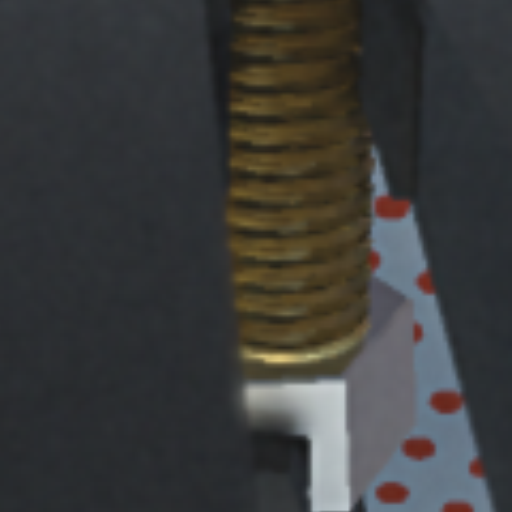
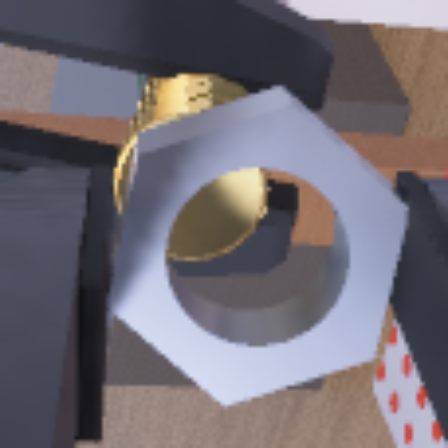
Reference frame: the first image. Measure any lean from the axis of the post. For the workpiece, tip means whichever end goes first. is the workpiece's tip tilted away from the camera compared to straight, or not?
no
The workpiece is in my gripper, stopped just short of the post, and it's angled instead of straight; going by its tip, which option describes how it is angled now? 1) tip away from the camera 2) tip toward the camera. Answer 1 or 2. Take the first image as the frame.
2
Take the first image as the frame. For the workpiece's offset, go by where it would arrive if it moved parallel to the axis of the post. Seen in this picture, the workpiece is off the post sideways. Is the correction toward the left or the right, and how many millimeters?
Toward the right, 2.0 mm
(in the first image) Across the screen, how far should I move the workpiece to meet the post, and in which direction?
2.0 mm to the right
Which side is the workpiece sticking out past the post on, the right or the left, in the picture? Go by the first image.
left
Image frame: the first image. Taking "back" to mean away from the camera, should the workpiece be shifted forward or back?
forward
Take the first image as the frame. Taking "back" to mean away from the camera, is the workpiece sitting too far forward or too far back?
too far back
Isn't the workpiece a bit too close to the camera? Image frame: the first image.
No
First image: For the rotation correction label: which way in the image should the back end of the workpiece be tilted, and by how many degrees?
Left, 4°
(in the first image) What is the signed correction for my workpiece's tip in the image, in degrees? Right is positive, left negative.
4°
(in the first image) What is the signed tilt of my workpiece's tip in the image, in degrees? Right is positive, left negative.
-4°
